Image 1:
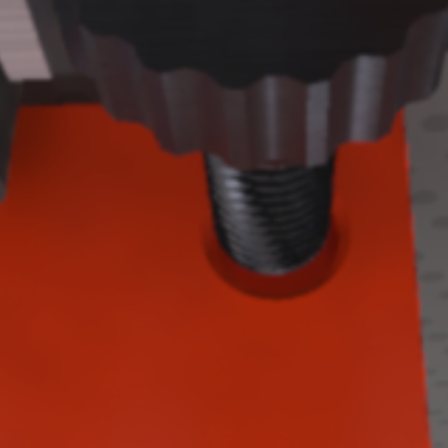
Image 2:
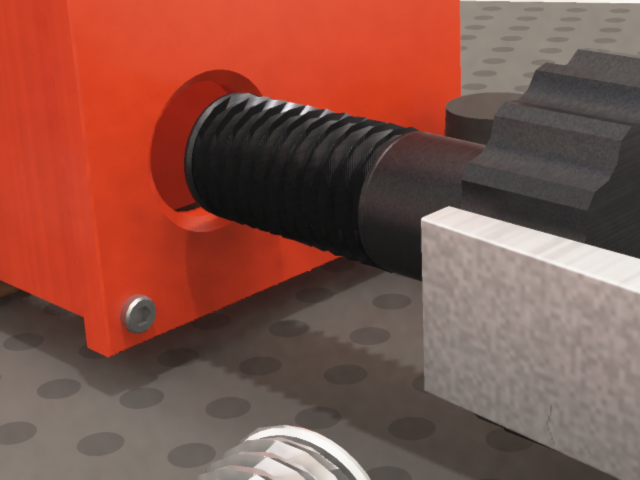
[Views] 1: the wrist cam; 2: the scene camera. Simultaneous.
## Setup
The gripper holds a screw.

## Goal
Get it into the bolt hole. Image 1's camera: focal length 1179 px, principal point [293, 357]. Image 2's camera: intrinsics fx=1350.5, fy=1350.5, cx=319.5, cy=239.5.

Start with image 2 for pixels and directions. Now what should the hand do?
It's lined up and straight, so guide it straight in.
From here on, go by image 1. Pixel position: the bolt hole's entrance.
[276, 231]
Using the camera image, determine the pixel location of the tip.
[272, 223]
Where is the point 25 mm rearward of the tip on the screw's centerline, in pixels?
[269, 147]
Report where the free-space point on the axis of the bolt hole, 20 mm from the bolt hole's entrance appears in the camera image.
[274, 174]
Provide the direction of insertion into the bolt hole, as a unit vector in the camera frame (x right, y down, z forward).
[0.00, 0.34, 0.94]
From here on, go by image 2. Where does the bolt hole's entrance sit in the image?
[213, 151]
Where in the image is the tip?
[230, 154]
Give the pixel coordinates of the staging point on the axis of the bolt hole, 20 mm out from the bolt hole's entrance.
[304, 176]
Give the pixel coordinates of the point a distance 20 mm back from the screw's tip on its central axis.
[323, 179]
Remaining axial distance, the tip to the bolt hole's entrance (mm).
3 mm
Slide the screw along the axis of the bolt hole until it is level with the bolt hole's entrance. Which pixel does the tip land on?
[216, 150]
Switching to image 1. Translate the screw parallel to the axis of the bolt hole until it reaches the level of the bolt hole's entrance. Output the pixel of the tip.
[272, 232]
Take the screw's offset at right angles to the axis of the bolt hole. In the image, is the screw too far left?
Yes
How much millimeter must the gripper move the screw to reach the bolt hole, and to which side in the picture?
1 mm to the right
